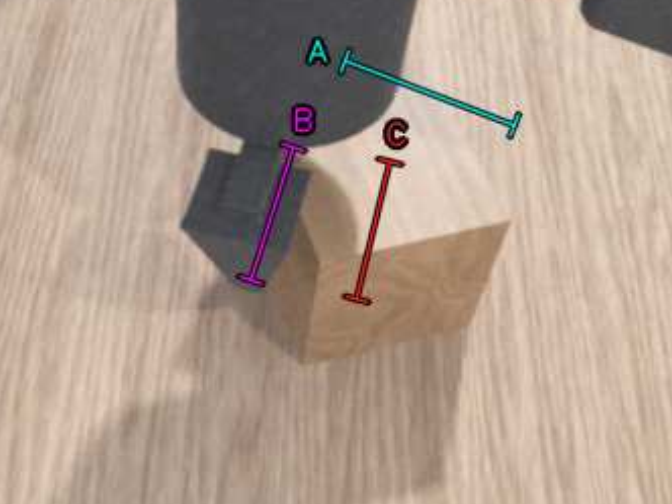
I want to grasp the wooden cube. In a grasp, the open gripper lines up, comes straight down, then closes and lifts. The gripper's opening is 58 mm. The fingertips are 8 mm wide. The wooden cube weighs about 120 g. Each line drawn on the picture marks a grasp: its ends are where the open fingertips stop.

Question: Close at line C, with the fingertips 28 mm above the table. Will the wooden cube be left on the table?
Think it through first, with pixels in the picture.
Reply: Open fingertips: (356, 299) and (389, 161)
Way in: a finger hits the wooden cube at (353, 246).
Answer: Yes.
